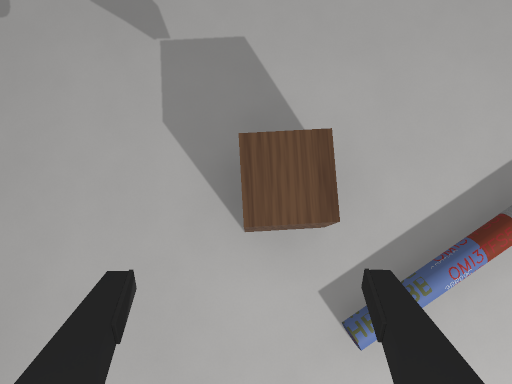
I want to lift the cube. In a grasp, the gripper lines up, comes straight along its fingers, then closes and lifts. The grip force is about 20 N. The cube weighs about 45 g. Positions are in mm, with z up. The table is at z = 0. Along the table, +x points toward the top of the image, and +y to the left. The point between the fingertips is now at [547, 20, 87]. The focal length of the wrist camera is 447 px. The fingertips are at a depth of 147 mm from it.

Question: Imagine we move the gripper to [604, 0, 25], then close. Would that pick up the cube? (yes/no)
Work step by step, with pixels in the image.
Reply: Open fingertips: [214, 153] and [368, 153]
Their height above the table: 25 mm
Way in: clear.
The fingers overlap it by 27 mm from their tips.
Width at the pads: 41 mm
Once gripped, the pads press on it head-on.
Weight: about 45 g
Center of mass: [284, 184]
The pads can hold that.
Answer: yes

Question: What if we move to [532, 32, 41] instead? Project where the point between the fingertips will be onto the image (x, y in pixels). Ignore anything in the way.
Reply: [222, 308]

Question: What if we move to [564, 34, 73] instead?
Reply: [212, 230]

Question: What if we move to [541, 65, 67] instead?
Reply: [130, 291]

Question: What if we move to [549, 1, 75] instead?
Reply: [303, 271]

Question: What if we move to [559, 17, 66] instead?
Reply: [258, 245]

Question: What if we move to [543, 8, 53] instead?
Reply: [281, 285]

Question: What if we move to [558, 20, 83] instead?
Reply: [249, 247]
